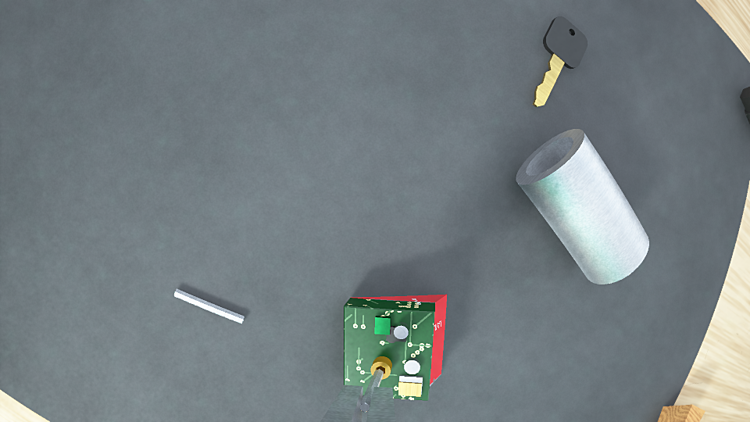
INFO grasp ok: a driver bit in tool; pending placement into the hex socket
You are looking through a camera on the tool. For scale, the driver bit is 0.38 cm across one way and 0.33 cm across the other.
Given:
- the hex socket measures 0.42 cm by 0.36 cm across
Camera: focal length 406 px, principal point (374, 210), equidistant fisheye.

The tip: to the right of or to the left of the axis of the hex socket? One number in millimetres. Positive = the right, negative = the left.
-0.3
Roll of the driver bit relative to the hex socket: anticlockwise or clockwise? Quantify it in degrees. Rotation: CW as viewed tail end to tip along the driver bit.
Can't tell exactly from this view: probably between 17° clockwise and 12° anticlockwise. A closer look or another angle would help.
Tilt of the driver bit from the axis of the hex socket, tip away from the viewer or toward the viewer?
Away
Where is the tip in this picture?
(379, 373)
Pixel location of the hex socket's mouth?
(380, 370)
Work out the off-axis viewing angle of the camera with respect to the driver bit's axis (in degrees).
22
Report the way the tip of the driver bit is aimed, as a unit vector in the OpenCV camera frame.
[0.15, 0.03, 0.99]
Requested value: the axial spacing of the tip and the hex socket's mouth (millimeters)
3.3
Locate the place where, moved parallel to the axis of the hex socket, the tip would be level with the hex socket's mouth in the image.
(380, 369)
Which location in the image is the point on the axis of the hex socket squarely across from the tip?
(379, 374)
